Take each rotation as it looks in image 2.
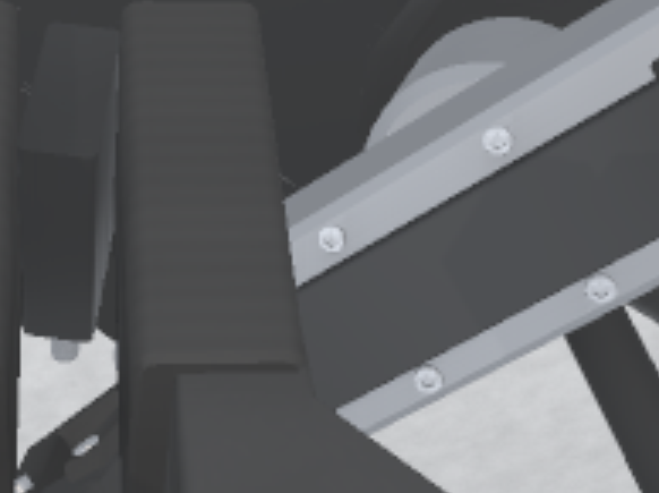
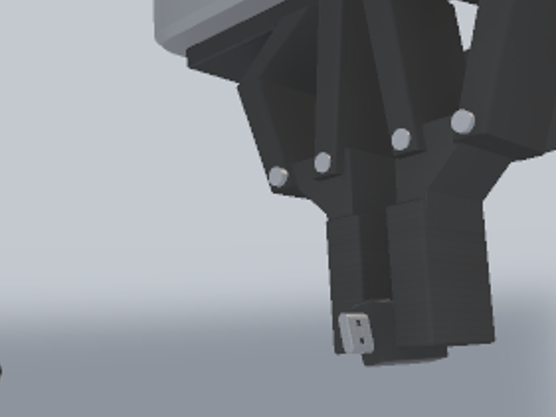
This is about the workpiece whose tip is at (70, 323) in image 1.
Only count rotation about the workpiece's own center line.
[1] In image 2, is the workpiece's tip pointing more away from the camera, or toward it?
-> toward
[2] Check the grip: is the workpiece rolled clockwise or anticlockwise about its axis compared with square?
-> anticlockwise
